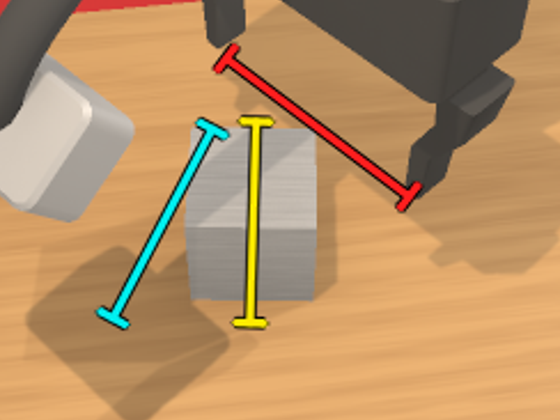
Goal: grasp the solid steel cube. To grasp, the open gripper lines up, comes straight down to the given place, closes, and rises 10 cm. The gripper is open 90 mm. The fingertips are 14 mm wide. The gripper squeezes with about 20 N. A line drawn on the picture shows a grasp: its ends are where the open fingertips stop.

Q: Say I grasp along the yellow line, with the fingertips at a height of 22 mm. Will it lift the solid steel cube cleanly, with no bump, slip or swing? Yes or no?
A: Yes
